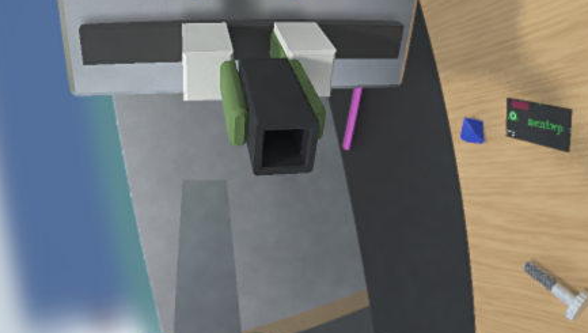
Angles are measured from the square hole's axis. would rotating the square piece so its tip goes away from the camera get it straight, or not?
no
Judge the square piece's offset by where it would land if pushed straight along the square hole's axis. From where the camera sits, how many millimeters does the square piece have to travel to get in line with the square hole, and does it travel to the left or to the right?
20.8 mm, to the right
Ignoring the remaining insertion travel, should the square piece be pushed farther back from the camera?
No.
